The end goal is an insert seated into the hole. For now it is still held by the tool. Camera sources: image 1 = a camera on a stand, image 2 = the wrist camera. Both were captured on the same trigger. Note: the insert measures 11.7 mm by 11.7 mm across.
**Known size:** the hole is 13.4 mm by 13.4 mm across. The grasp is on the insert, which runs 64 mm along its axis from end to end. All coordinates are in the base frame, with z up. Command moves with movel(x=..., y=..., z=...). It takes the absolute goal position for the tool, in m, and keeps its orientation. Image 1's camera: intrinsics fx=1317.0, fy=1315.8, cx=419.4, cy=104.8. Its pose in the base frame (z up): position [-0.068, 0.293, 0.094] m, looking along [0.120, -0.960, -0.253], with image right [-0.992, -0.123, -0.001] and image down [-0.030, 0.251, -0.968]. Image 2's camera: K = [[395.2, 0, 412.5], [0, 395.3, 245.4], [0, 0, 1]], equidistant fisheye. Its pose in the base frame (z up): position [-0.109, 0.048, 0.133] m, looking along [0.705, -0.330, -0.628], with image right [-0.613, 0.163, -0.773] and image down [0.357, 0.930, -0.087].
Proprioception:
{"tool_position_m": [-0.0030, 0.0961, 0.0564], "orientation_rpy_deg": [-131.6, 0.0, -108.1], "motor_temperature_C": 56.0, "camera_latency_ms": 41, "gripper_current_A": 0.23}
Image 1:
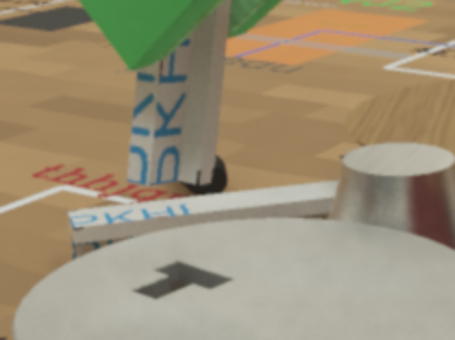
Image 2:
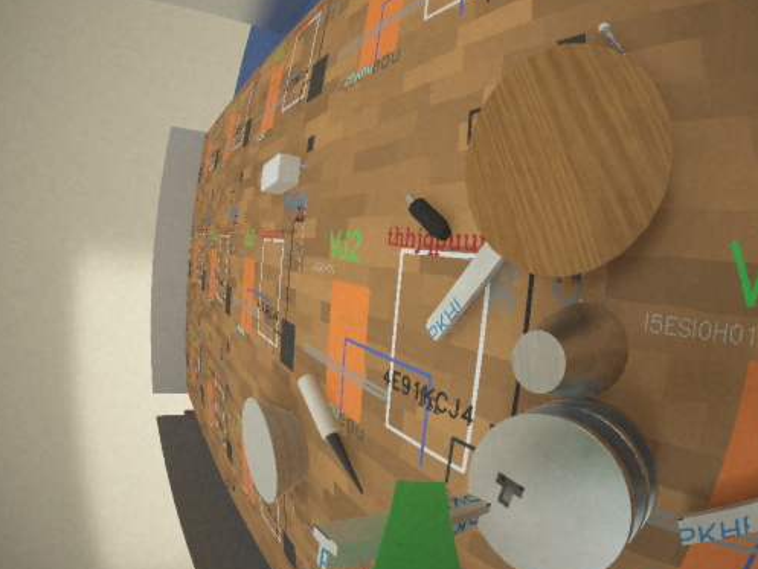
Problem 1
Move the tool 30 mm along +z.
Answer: movel(x=-0.0030, y=0.0961, z=0.0864)
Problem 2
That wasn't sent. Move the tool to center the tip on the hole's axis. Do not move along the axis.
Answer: movel(x=-0.0041, y=0.0947, z=0.0564)
